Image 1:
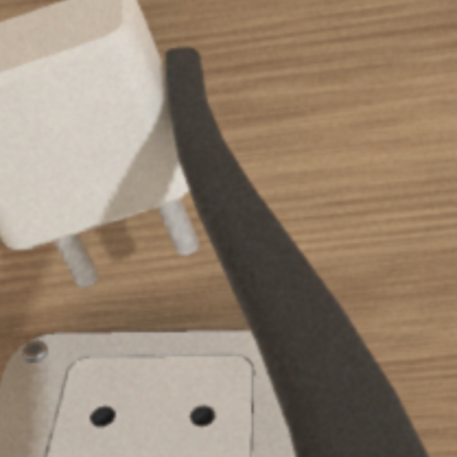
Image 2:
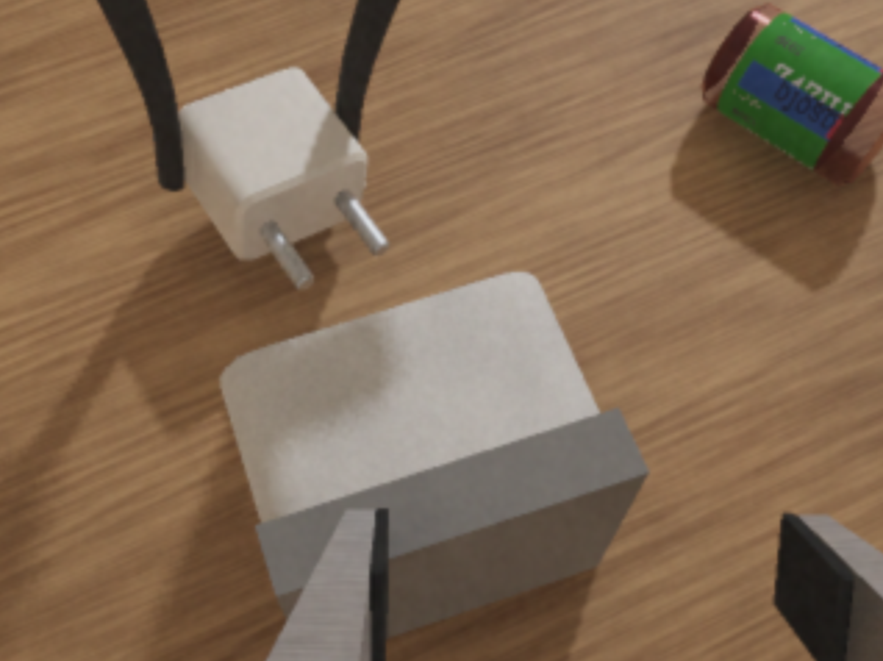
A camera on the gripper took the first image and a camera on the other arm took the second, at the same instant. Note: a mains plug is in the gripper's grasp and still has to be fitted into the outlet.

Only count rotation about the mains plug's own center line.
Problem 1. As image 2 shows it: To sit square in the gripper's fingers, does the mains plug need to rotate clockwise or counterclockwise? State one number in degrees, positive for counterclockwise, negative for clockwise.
0
